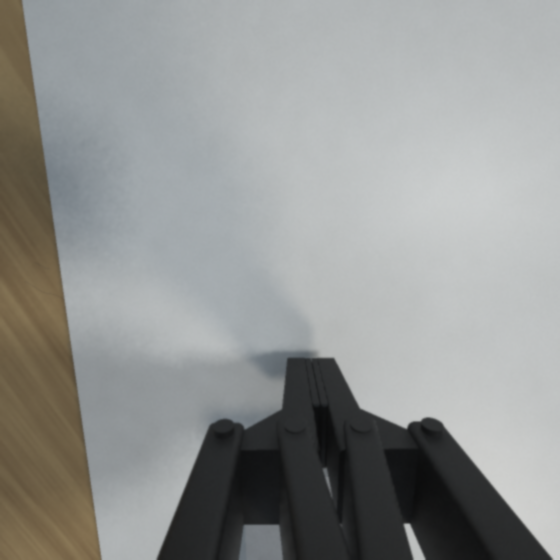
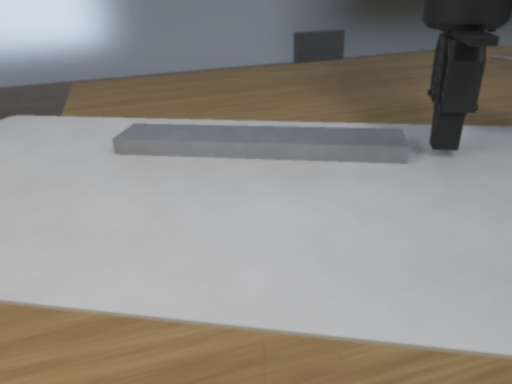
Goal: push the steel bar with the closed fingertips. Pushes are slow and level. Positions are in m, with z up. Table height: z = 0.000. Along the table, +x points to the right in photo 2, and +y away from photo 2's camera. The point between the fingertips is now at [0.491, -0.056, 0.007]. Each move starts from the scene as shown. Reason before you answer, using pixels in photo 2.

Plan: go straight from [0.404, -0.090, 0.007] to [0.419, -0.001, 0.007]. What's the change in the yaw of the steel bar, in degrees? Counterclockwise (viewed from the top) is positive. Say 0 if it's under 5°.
Center of mass: [257, 141]
Path: [342, 166] to [341, 128]
Looking along the push, its line passes 0.072 m right of the center of mass.
Pushing on the right turns it counterclockwise.
Answer: 30

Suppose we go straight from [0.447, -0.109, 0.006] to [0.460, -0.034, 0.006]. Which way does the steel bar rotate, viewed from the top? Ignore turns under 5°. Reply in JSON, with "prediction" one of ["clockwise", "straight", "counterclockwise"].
Center of mass: [257, 141]
Path: [409, 176] to [396, 140]
Looking along the push, its line passes 0.117 m right of the center of mass.
Pushing on the right turns it counterclockwise.
Answer: {"prediction": "counterclockwise"}
